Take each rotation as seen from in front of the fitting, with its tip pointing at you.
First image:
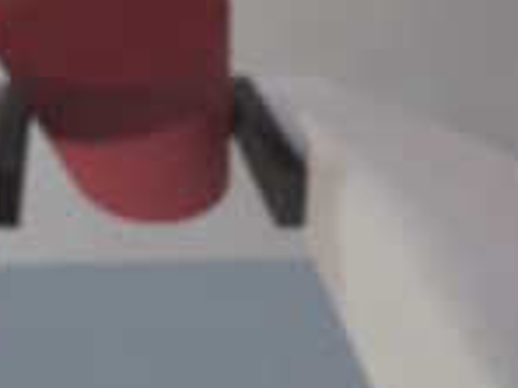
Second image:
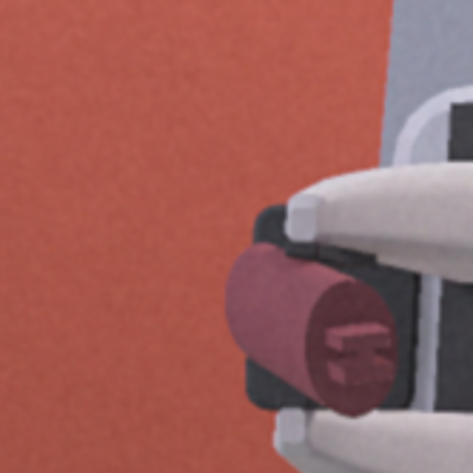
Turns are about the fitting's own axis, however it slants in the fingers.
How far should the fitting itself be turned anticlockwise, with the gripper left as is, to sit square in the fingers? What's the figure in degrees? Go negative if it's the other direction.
-10
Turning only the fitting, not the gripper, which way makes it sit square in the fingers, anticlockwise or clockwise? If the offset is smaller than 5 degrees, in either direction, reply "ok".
Clockwise
